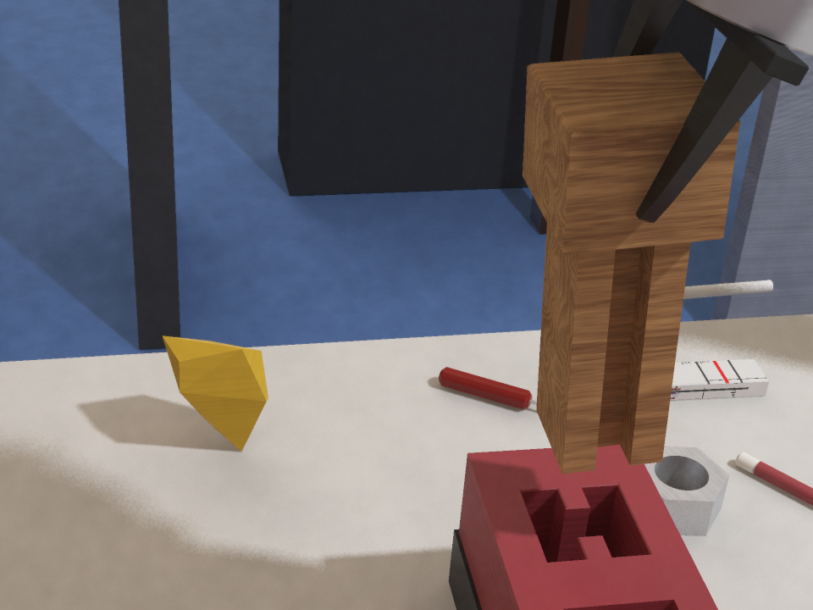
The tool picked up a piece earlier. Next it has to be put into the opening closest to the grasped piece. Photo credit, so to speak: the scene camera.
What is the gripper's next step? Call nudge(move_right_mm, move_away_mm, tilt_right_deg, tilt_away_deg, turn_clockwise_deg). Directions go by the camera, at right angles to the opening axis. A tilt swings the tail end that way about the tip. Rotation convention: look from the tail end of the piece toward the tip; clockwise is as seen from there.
nudge(0.6, -2.0, 4, 3, 0)

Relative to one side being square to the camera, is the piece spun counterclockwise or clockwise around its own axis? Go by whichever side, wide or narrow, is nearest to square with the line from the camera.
counterclockwise
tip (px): (597, 435)
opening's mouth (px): (584, 521)
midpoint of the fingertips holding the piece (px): (615, 179)
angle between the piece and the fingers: 25°
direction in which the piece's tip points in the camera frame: [0.01, 0.83, 0.56]
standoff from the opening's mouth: 38.9 mm
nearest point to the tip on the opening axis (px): (598, 438)
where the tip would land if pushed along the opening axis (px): (583, 517)
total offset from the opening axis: 2.0 mm
